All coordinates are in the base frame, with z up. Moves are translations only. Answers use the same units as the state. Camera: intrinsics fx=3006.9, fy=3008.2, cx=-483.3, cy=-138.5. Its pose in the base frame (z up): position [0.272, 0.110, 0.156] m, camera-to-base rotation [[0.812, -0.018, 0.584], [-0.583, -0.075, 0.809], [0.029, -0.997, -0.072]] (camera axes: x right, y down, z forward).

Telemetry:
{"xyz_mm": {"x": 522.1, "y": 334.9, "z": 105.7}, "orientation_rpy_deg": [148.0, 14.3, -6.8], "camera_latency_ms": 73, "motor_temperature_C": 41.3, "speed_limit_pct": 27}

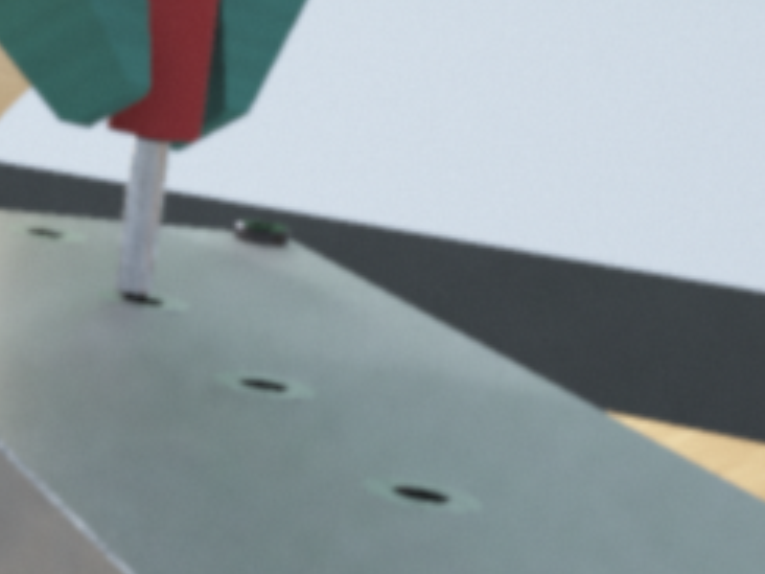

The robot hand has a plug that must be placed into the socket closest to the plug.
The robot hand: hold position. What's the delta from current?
{"x": 0.0, "y": 0.0, "z": 0.0}

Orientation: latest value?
[148.0, 14.3, -6.8]
